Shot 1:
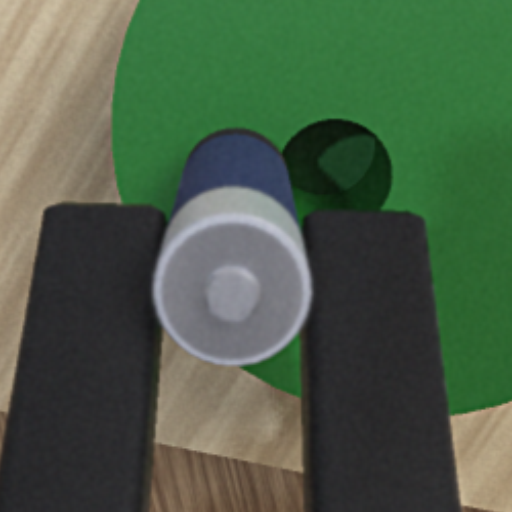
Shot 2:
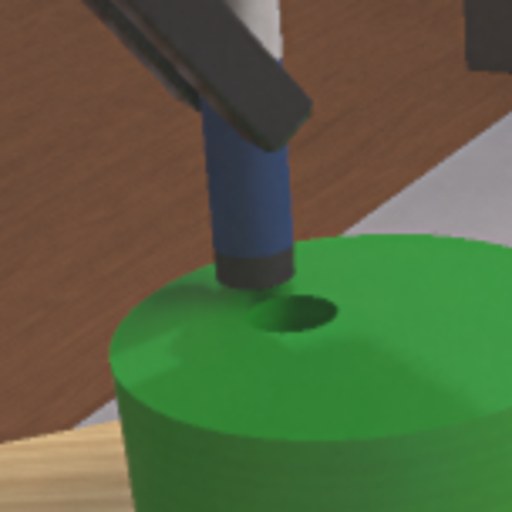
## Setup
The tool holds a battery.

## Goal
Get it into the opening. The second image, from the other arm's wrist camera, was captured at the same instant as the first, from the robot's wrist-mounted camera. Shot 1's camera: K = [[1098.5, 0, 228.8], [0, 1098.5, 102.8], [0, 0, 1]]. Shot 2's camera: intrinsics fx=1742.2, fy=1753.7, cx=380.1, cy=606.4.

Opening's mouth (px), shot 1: (334, 176)
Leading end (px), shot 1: (235, 179)
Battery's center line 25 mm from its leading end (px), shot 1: (234, 224)
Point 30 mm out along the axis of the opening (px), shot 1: (356, 239)
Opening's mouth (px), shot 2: (292, 313)
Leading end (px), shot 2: (256, 276)
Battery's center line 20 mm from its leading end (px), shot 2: (247, 165)
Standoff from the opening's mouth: 2.5 mm
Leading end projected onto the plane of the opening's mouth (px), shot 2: (257, 289)
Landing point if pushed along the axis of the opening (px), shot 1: (235, 174)

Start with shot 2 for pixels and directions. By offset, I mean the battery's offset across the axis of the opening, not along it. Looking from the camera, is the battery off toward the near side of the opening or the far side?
Far side

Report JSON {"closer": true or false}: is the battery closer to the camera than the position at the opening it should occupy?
{"closer": false}

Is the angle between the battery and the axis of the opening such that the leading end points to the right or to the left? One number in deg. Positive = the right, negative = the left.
-2

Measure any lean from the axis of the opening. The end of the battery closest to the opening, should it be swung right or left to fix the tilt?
It should be swung right.

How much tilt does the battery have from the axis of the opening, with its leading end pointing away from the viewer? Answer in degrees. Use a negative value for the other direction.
-1

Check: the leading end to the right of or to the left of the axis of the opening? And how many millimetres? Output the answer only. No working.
5.7 mm left

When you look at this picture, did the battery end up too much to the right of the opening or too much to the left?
left

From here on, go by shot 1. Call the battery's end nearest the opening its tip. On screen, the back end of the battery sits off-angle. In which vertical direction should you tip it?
Down

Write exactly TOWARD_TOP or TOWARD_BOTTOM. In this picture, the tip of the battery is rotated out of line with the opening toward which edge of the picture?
TOWARD_BOTTOM
